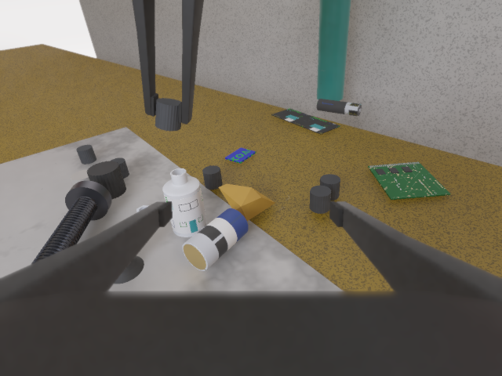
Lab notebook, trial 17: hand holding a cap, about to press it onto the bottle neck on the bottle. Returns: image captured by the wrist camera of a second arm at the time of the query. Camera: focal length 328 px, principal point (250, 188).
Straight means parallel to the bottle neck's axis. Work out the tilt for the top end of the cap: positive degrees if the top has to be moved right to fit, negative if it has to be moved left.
-16°
